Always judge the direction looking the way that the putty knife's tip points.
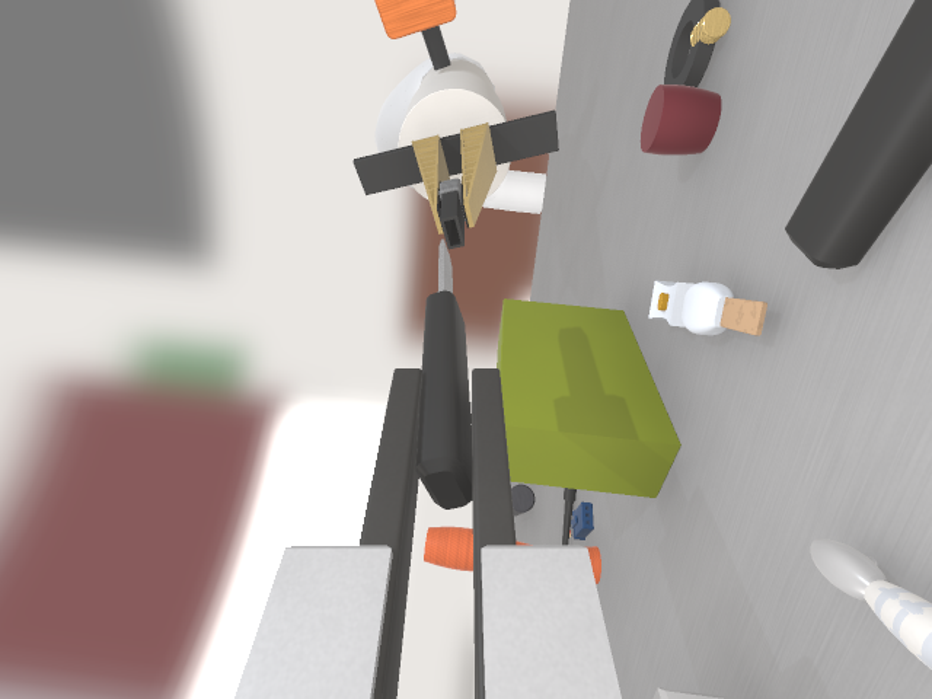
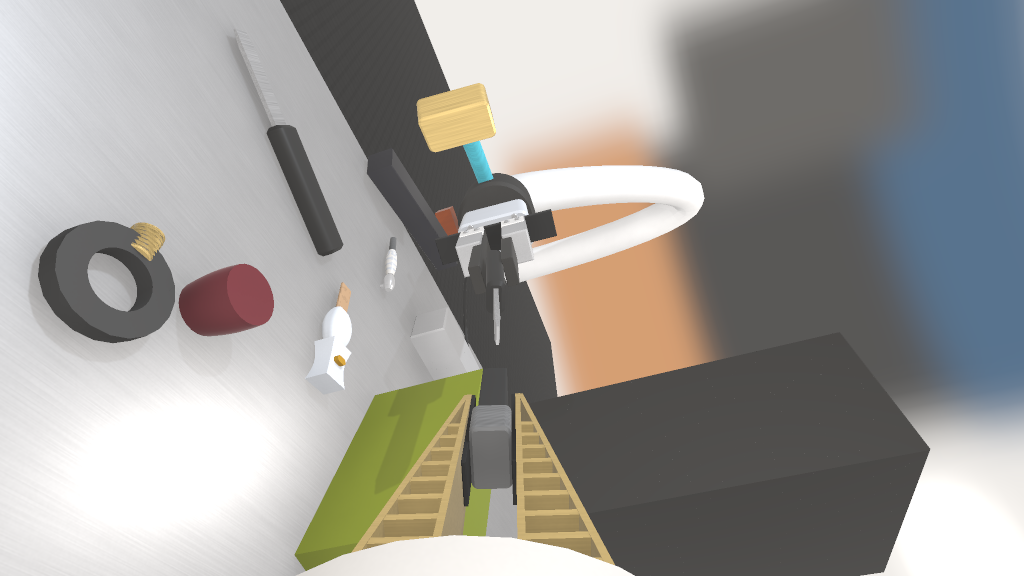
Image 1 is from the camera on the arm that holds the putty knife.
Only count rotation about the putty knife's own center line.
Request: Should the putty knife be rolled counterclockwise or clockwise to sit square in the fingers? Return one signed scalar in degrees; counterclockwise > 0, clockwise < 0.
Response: -16
